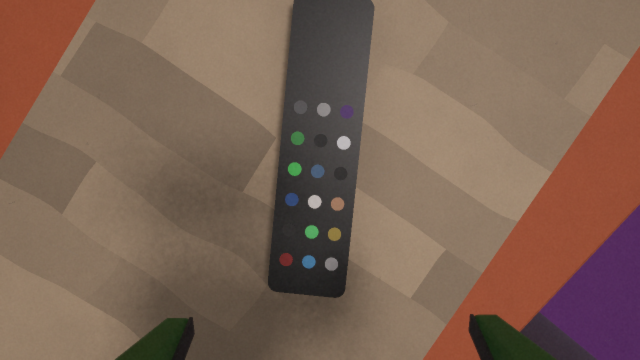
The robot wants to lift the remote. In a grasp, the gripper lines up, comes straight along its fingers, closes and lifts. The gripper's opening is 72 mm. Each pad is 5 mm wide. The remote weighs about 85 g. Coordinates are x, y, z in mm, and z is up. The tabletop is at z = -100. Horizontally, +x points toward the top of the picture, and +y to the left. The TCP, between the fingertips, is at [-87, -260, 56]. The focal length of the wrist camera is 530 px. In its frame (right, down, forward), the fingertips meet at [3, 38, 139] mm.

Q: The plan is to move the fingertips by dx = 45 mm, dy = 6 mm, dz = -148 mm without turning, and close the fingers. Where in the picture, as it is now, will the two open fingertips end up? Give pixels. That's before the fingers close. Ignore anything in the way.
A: [251, 146] and [386, 144]

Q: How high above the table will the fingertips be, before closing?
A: 8 mm

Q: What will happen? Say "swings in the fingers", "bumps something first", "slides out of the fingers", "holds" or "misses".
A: holds
